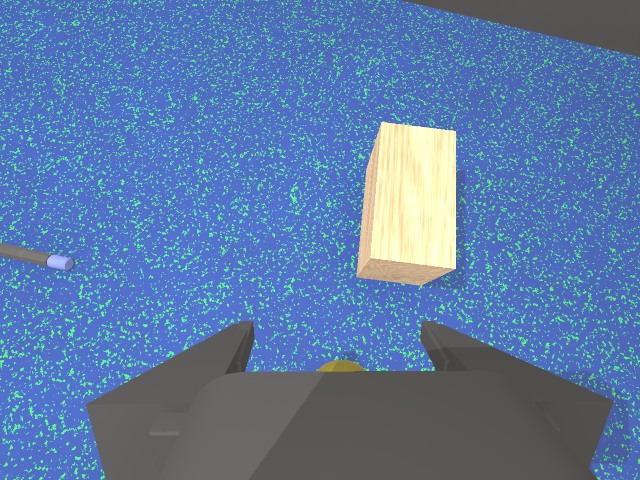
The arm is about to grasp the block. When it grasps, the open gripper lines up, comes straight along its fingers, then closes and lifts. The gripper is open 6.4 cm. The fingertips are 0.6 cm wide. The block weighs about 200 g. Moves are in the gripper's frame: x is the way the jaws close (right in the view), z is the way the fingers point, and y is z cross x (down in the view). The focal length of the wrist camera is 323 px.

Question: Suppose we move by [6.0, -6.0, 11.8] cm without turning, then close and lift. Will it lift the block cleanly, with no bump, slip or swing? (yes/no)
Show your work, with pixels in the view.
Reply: Open fingertips: [369, 152] and [463, 153]
Their height above the table: 6.5 cm
Way in: clear.
The fingers overlap it by 0.2 cm from their tips.
Width at the pads: 5.2 cm
Once gripped, the pads press on it about 10° from head-on.
Weight: about 200 g
Center of mass: [402, 209]
The pads can hold that.
Answer: yes
